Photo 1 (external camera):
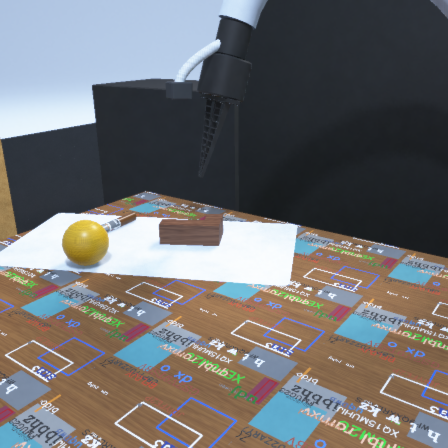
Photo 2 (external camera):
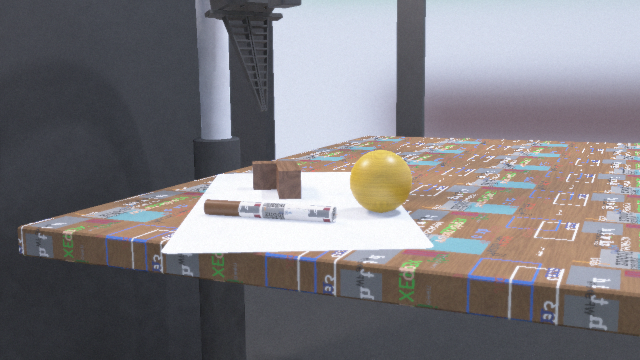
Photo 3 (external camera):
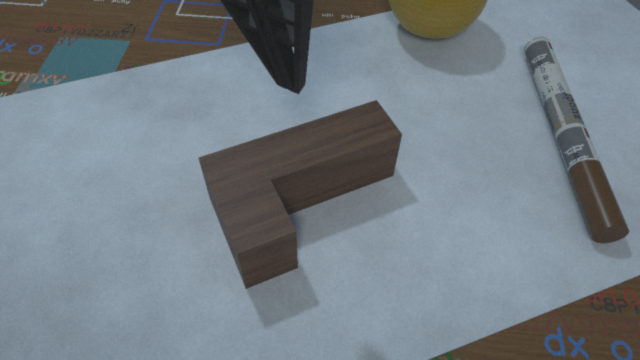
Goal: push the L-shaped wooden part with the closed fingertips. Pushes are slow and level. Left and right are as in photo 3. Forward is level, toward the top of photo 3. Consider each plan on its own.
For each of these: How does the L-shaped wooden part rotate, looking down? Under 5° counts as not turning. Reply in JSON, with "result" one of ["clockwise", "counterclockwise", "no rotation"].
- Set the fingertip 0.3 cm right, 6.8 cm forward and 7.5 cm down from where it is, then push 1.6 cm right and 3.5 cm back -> {"result": "clockwise"}
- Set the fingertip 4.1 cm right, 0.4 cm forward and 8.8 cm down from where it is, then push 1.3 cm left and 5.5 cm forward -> {"result": "counterclockwise"}
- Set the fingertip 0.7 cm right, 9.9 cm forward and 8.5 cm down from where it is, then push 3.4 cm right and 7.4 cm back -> {"result": "clockwise"}
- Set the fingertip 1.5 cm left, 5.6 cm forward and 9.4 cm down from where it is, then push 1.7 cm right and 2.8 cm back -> {"result": "clockwise"}
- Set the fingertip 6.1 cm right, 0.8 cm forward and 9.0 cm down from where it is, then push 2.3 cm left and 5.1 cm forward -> {"result": "counterclockwise"}
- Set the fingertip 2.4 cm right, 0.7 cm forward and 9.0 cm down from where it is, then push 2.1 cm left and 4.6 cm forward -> {"result": "counterclockwise"}
